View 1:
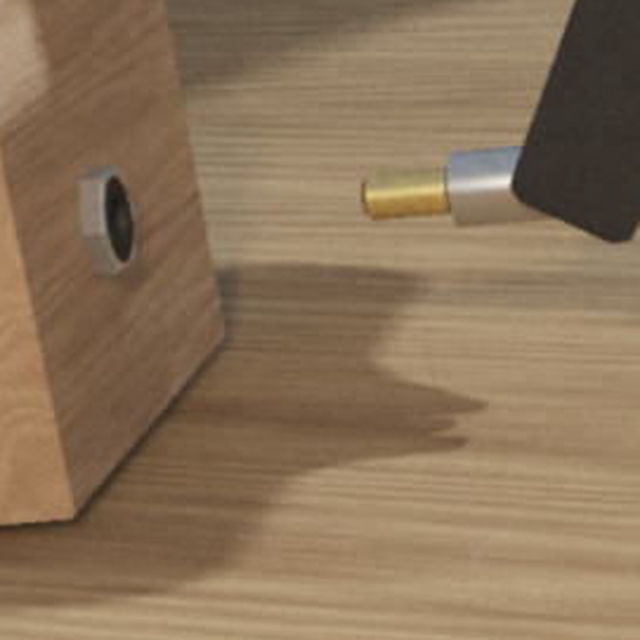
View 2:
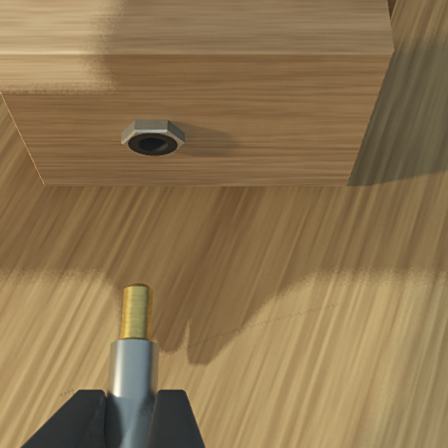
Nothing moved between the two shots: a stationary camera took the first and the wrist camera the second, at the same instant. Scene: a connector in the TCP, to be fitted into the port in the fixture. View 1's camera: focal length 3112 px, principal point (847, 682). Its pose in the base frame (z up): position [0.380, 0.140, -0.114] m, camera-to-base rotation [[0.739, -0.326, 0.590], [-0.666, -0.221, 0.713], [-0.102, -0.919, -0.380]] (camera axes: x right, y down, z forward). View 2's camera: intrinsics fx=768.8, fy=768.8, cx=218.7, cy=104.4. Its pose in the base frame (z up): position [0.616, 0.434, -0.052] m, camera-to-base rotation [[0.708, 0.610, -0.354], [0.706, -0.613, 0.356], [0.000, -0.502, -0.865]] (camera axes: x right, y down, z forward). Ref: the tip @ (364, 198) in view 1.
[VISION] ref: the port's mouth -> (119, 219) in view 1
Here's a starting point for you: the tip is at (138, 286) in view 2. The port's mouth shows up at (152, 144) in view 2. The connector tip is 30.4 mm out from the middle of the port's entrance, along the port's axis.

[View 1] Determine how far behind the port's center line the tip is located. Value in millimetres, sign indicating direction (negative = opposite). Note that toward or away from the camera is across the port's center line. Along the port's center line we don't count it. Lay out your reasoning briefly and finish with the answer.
View 1: tip at (364, 198), port at (119, 219)
View 2: tip at (138, 286), port at (152, 144)
Let g be the gap along the axis, d the offset away from view 1's camera, and s the offset downward in view 1
s ≈ 0.1 mm
In view 1 it looks 28.6 mm out along the axis: 0.95 g + 0.3 d = 28.6
In view 2 it looks -1.4 mm across the axis (right is positive): 0.99 d - 0.13 s = -1.4
Solving: g = 30.5 mm, d = -1.4 mm
Final answer: -1.4
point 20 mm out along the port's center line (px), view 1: (281, 205)
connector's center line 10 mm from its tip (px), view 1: (447, 190)
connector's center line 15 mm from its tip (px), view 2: (133, 367)
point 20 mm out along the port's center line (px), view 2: (148, 234)
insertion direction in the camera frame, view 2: [0.00, -0.86, 0.50]
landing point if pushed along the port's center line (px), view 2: (146, 144)
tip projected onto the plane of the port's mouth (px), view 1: (115, 220)
